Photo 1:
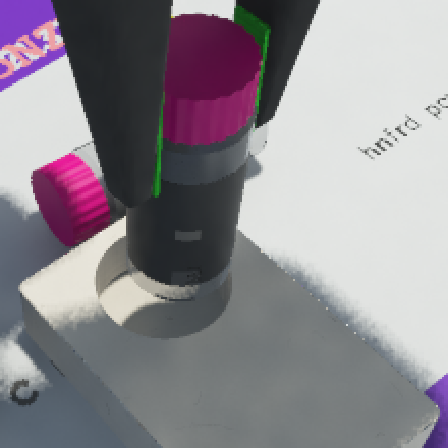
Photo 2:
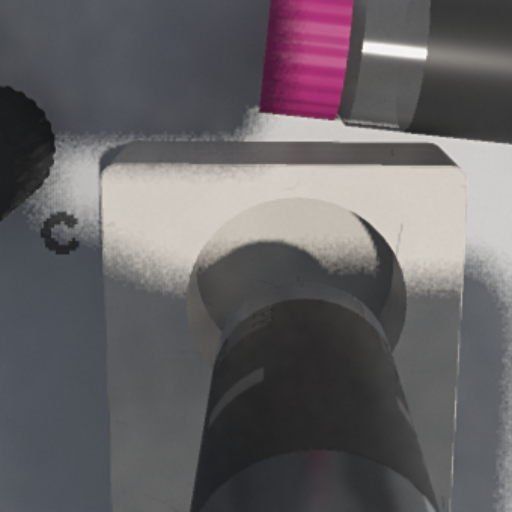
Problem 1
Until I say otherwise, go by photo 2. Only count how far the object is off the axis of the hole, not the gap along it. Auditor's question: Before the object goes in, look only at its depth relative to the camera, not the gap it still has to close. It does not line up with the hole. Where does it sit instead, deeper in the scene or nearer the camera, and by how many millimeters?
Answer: Deeper in the scene, 4 mm

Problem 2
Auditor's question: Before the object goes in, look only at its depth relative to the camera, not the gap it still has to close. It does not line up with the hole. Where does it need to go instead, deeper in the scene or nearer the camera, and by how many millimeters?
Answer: Nearer the camera, 4 mm

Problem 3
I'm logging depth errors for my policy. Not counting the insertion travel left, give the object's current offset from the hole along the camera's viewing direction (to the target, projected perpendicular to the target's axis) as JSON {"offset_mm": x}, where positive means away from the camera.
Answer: {"offset_mm": 4}
